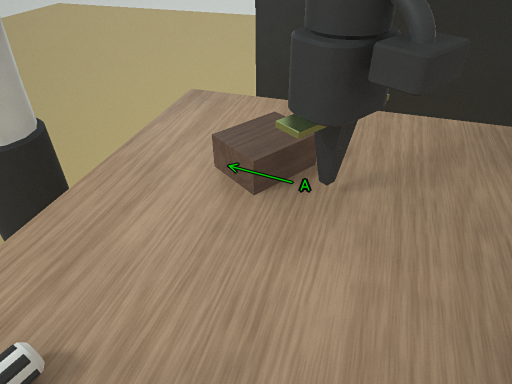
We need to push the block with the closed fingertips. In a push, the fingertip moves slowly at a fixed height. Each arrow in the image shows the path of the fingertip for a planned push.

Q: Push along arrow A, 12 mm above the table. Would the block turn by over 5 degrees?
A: Yes.

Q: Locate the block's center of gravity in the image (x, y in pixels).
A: [265, 150]
